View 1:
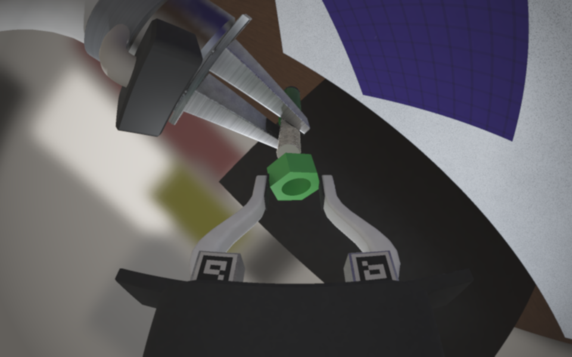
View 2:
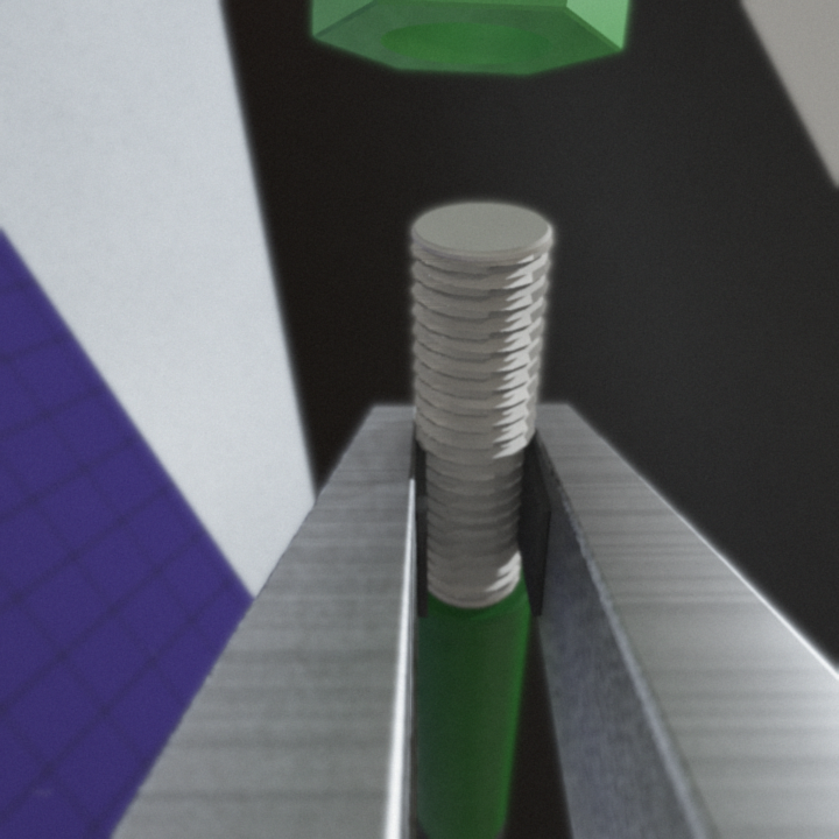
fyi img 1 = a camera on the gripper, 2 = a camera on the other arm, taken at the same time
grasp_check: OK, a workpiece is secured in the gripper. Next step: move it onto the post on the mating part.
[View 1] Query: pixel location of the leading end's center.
(291, 168)

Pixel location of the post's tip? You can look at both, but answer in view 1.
(288, 154)

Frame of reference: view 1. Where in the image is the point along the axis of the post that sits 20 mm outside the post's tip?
(287, 172)

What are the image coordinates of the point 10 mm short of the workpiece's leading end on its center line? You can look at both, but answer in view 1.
(295, 182)

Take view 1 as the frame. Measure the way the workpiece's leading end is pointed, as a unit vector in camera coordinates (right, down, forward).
[-0.18, -0.79, 0.59]

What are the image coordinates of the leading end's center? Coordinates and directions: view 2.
(466, 45)

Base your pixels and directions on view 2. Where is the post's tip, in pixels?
(481, 224)

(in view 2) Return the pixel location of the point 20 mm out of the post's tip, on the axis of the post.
(488, 12)

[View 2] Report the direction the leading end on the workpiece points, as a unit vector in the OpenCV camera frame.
[-0.05, 0.95, 0.29]

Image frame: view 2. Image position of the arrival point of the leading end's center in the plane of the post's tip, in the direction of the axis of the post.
(462, 221)

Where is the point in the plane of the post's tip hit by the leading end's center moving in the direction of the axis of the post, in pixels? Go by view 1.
(292, 153)

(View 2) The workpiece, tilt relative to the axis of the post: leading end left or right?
Left

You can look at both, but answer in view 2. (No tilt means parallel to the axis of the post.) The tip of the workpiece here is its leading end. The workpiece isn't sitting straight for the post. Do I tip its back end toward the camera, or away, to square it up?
Toward

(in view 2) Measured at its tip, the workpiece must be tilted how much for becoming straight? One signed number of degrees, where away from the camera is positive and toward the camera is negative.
+20°

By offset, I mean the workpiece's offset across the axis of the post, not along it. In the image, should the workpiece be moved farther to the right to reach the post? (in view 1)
No

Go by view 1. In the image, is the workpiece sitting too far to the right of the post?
Yes
